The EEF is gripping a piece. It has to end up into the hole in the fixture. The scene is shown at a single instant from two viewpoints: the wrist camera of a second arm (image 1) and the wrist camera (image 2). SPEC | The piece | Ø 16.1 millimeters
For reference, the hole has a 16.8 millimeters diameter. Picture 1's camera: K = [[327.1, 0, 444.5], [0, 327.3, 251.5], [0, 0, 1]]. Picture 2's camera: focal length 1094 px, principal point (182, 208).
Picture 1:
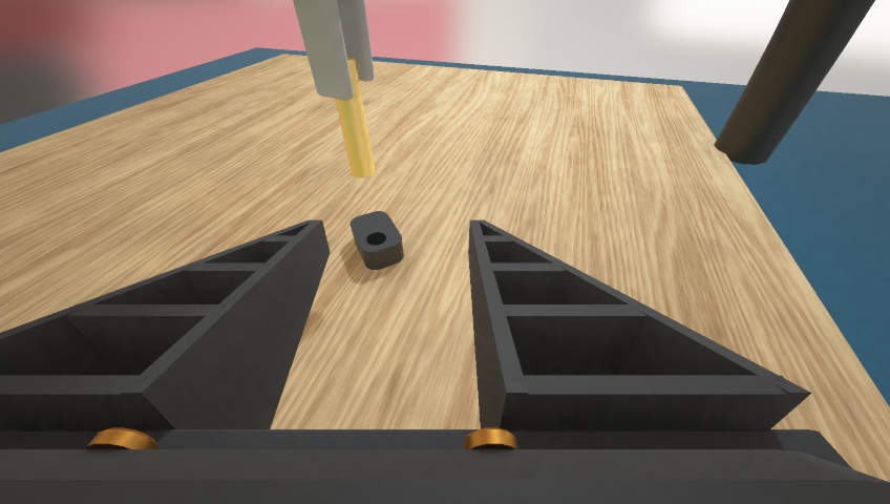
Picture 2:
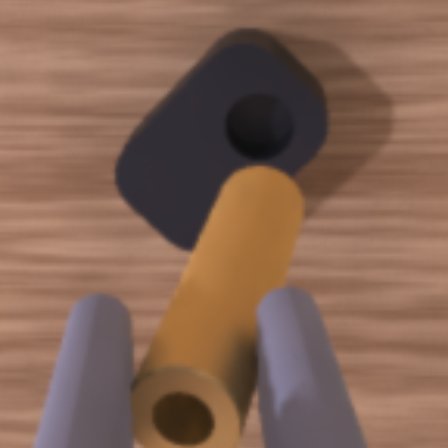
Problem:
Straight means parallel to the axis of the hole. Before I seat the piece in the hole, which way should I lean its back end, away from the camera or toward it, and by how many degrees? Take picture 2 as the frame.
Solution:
Toward the camera, by 6 degrees.
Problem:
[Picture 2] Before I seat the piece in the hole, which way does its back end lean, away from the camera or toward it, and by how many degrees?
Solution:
Away from the camera, by 6 degrees.
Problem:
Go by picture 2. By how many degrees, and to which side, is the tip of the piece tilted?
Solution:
6° to the right
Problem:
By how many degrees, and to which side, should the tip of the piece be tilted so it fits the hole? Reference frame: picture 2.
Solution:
6° to the left
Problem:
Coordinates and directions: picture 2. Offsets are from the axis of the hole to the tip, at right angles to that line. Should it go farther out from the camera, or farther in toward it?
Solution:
Farther out from the camera, 2.1 mm.
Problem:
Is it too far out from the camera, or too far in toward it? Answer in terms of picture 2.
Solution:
Too far in toward the camera, 2.1 mm.
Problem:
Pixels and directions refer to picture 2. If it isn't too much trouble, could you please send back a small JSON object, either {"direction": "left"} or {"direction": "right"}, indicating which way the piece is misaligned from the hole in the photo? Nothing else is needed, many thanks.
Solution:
{"direction": "right"}
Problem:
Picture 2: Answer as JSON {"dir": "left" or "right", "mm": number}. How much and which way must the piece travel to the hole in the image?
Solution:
{"dir": "left", "mm": 2.5}
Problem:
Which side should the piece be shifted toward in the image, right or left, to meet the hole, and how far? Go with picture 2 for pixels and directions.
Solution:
Left, 2.5 mm
